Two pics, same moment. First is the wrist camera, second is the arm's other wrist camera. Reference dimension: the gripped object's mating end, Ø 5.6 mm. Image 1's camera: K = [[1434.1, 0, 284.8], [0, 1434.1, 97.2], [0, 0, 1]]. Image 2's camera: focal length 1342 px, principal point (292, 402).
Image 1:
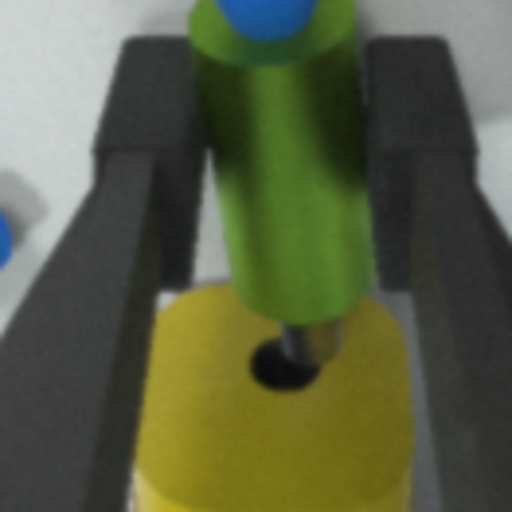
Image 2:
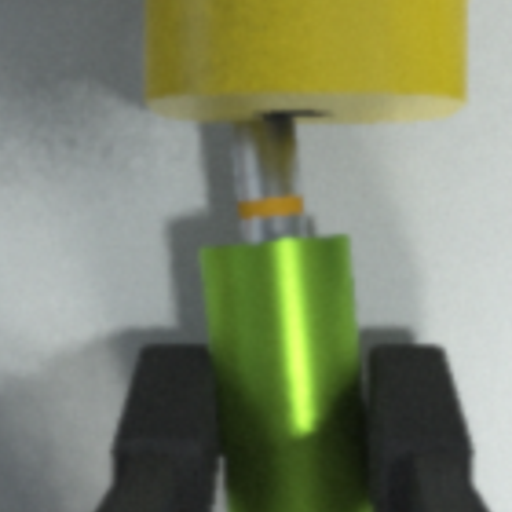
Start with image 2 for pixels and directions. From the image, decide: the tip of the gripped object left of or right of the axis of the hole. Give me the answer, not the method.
Left

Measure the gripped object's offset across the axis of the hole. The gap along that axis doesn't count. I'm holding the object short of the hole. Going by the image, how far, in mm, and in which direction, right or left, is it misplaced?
2.6 mm, left

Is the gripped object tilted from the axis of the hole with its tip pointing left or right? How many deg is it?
Left, 6°

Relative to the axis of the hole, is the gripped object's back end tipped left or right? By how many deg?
Right, 6°

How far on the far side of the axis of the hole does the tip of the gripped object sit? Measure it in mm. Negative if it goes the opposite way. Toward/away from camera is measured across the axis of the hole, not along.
2.0

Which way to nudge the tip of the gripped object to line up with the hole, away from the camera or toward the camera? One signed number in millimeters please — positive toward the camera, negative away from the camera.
2.0
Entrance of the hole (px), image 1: (284, 364)
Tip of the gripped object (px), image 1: (312, 344)
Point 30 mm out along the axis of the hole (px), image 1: (284, 115)
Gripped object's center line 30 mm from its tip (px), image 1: (281, 97)
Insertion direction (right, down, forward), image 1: [0.00, 0.78, 0.63]
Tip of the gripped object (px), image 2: (262, 120)
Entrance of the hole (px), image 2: (292, 113)
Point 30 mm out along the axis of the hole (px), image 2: (292, 467)
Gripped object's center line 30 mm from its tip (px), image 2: (296, 466)
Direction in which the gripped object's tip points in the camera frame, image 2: [-0.10, -0.99, -0.12]
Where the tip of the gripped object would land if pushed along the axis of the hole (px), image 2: (262, 115)
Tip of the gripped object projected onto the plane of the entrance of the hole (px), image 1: (312, 347)

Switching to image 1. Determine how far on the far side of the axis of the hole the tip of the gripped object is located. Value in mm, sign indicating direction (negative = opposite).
2.1

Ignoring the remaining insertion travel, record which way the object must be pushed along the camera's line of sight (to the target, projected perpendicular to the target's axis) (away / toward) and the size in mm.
Toward, 2.1 mm
